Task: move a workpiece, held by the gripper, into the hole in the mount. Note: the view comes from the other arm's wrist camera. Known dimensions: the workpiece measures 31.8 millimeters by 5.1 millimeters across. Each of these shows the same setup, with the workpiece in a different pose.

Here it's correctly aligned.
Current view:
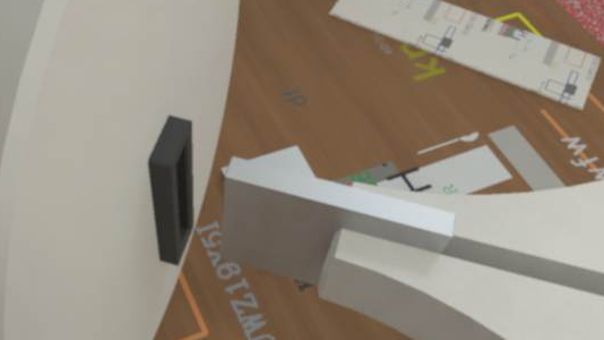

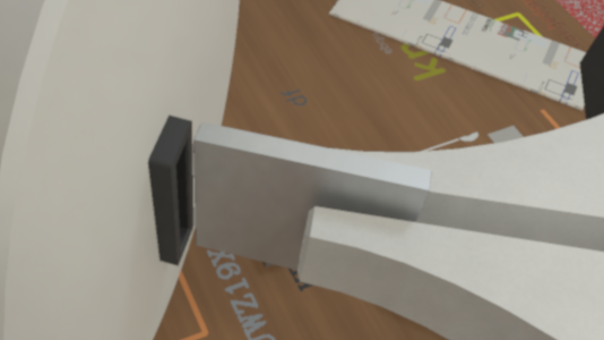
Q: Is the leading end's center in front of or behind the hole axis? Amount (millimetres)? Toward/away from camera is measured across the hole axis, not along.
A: 4.4 mm in front
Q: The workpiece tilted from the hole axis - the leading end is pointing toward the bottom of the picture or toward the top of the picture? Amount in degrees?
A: 2 degrees down
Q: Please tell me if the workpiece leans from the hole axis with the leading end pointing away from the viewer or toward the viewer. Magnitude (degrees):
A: 2 degrees away
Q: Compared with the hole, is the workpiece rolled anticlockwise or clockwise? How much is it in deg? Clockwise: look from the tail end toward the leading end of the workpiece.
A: 7 degrees clockwise
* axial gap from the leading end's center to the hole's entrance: 3.1 mm

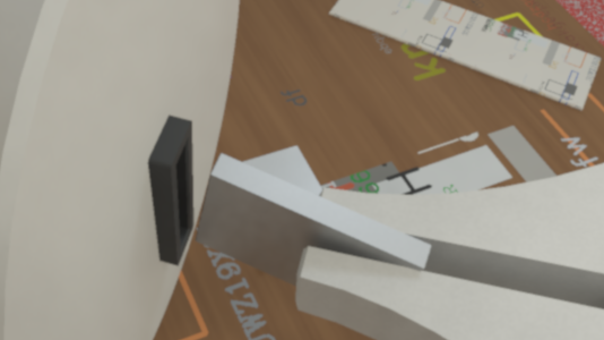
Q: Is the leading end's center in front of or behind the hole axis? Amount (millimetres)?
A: 1.9 mm in front
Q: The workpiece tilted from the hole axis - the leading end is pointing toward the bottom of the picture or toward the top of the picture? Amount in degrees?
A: 9 degrees up
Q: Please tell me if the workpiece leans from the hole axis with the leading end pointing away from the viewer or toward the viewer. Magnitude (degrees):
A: 4 degrees toward
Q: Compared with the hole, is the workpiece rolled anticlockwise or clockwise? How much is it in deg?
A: 5 degrees anticlockwise
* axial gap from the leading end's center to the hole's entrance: 5.1 mm

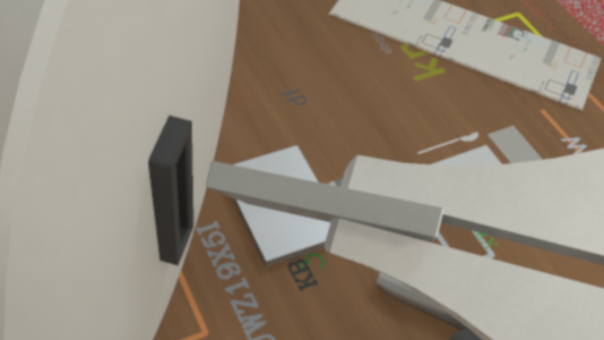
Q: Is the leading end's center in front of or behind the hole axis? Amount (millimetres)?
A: 2.4 mm behind
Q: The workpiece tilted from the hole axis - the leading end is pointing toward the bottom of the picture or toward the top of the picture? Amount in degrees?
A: 2 degrees down
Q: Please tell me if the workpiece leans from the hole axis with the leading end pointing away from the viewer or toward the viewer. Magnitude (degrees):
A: 10 degrees away
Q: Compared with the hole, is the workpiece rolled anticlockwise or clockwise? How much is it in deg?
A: 32 degrees anticlockwise
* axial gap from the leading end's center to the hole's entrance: 8.7 mm

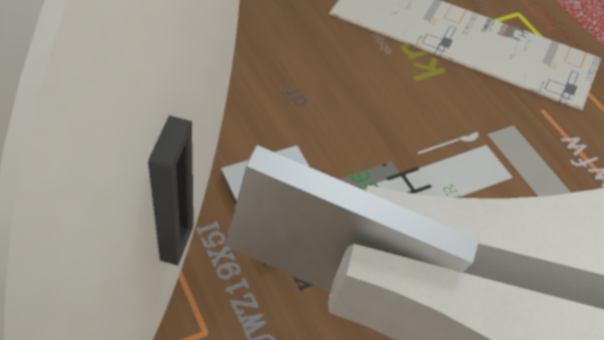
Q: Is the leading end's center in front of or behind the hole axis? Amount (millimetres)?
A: 5.0 mm in front
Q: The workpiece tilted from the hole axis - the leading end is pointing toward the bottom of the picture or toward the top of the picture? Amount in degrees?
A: 8 degrees up
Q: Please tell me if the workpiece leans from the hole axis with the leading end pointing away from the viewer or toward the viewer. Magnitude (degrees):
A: 2 degrees toward
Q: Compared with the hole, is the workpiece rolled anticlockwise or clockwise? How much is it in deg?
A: 1 degree anticlockwise
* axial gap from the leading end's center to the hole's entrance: 12.1 mm

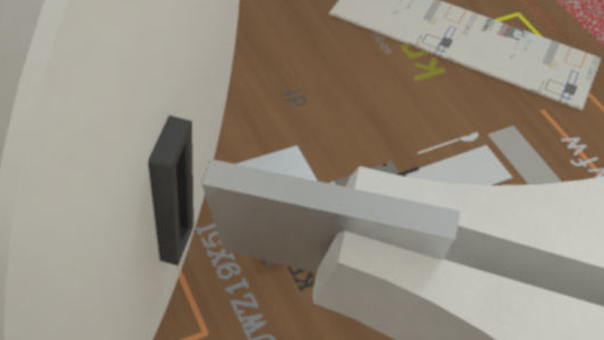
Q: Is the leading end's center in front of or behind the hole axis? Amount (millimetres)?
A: 8.3 mm in front
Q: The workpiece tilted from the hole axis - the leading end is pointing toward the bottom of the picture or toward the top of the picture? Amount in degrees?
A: 2 degrees down
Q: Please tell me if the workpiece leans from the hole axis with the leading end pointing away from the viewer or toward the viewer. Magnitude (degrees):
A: 6 degrees away
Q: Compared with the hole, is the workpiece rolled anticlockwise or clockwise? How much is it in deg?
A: 11 degrees anticlockwise
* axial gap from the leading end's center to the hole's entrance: 8.7 mm

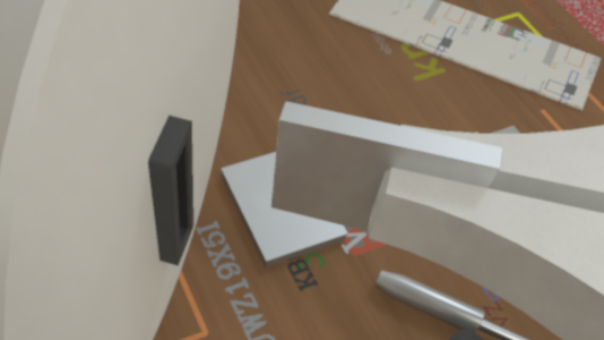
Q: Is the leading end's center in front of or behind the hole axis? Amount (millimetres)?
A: 9.9 mm behind
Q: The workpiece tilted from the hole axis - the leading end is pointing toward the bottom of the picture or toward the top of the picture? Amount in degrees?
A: 1 degree down
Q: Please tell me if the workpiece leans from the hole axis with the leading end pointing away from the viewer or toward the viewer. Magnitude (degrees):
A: 2 degrees away
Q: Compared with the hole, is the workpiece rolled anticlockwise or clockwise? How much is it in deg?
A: 1 degree anticlockwise
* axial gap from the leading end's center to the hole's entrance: 16.4 mm

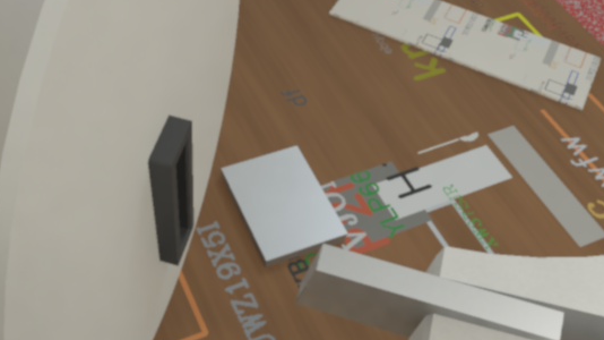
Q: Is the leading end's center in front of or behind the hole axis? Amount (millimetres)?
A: 3.7 mm in front
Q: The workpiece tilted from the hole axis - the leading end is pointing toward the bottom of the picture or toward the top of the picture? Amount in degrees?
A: 1 degree up
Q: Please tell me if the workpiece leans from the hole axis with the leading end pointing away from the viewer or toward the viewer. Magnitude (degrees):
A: 2 degrees toward
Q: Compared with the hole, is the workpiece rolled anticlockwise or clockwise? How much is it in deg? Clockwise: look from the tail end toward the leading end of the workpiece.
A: 14 degrees anticlockwise
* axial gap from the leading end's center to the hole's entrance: 29.7 mm
